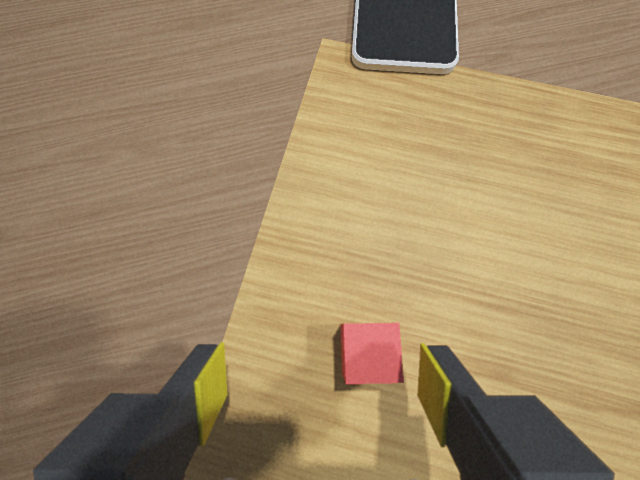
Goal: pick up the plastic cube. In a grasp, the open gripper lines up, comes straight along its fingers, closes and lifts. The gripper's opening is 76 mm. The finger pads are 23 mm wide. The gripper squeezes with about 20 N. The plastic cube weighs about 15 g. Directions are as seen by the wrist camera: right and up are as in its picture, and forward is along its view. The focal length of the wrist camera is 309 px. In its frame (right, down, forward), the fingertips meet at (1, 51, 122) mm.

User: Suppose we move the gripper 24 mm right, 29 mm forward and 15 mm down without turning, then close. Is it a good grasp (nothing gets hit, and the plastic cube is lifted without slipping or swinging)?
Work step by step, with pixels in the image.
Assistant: Open fingertips: (292, 374) and (447, 375)
Their height above the table: 10 mm
Way in: clear.
The fingers overlap it by 15 mm from their tips.
Width at the pads: 25 mm
Once gripped, the pads press on it head-on.
Weight: about 15 g
Center of mass: (369, 350)
The pads can hold that.
Answer: Yes.

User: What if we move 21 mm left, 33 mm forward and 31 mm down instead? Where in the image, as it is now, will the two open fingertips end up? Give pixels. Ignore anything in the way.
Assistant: (204, 403) and (356, 404)

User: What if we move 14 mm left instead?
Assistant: (191, 368) and (383, 369)

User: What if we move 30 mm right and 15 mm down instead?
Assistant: (302, 405) and (495, 406)

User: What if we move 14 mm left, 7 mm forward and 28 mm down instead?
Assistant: (198, 428) and (379, 429)

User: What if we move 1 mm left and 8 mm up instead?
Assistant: (224, 348) and (416, 349)

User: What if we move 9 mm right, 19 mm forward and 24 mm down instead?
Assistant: (257, 404) and (424, 405)
